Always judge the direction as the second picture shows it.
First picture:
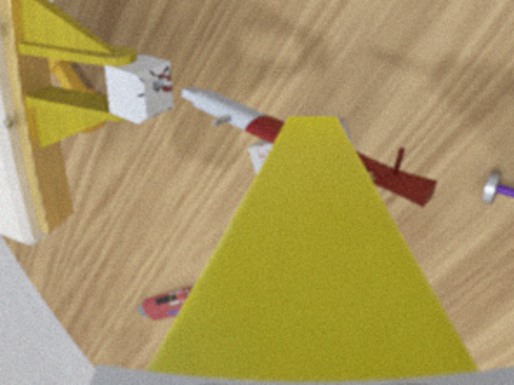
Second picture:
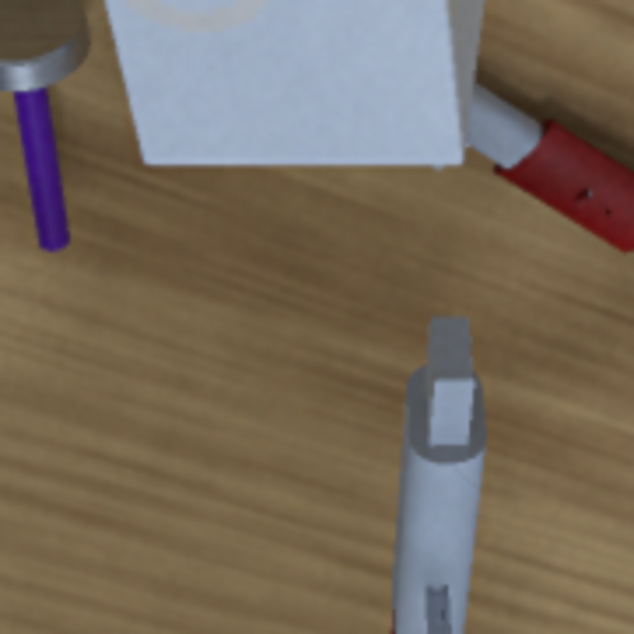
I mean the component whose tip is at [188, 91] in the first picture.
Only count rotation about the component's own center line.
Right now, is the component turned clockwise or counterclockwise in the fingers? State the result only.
counterclockwise
